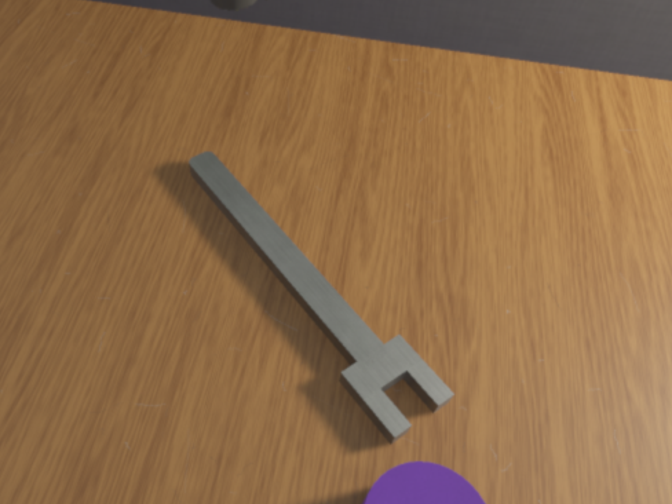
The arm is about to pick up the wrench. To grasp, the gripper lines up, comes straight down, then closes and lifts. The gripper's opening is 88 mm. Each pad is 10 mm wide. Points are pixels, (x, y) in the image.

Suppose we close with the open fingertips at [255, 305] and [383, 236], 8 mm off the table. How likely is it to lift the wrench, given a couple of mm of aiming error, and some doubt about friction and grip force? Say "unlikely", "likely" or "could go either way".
could go either way
